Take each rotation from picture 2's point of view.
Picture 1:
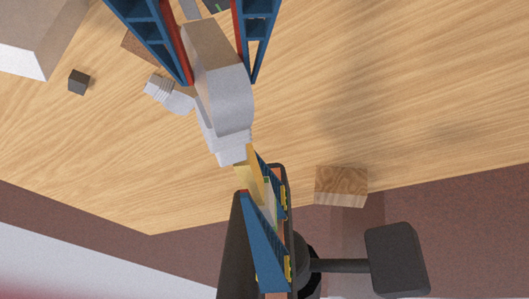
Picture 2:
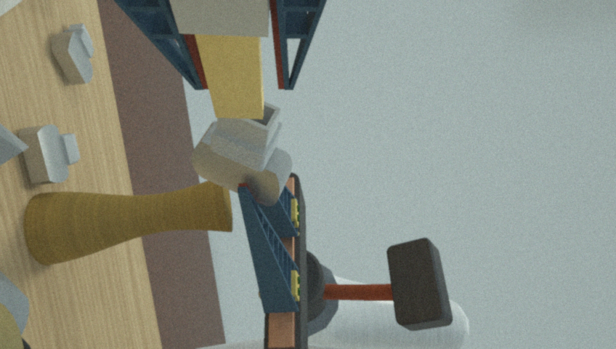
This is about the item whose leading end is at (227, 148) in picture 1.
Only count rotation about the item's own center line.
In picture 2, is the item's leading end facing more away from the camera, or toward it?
Toward

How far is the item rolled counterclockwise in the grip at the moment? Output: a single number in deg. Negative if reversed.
-22

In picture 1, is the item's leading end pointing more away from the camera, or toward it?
Away
